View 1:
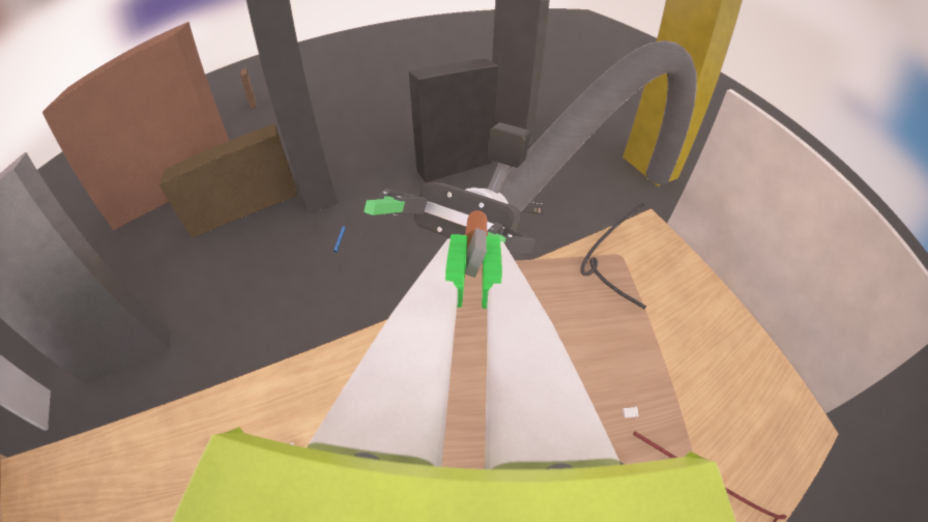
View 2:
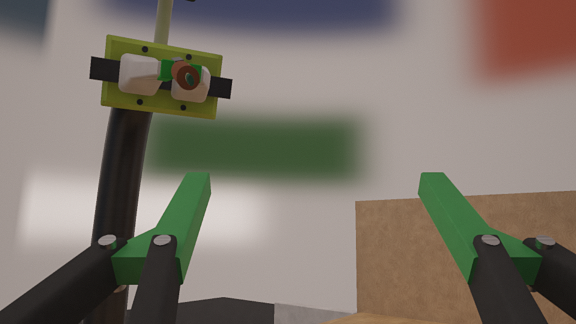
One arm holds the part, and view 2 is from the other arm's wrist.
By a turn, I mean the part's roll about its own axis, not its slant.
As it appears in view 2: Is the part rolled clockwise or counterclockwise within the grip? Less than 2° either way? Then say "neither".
Counterclockwise

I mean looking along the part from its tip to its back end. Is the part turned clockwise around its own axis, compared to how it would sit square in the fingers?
No

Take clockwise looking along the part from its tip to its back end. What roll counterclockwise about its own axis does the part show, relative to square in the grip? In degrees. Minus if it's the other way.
+18
